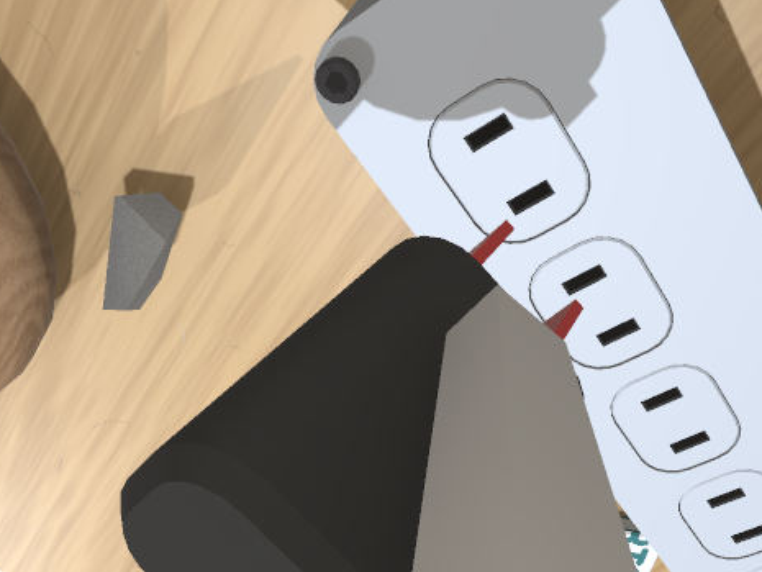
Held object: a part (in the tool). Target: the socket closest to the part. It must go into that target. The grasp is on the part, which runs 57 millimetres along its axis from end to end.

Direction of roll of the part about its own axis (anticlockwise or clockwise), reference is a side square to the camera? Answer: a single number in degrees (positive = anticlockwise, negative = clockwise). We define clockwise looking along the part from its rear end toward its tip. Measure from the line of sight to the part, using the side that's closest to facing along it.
-11.6
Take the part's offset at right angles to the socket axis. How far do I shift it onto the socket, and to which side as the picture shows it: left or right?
3.7 mm to the left
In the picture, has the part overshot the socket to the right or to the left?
It has overshot to the right.
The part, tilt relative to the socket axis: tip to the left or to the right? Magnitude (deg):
right, 18.4°
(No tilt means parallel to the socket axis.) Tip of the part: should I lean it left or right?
Left.
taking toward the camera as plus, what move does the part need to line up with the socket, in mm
-1.7 mm
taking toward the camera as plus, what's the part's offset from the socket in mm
+1.7 mm
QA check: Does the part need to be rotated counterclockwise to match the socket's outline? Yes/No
No
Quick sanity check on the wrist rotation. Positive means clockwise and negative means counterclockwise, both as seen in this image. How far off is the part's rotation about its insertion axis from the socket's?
-13.7°
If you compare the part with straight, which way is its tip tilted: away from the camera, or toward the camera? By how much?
Away from the camera, 2.6 degrees
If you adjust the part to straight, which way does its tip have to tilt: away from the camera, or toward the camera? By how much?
Toward the camera, 2.6 degrees
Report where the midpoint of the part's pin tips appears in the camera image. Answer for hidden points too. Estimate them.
[528, 276]
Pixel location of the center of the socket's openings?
[510, 166]
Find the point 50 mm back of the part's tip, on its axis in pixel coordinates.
[313, 549]
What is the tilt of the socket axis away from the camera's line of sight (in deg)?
22.9°
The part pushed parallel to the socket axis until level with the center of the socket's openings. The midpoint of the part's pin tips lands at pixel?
[533, 157]
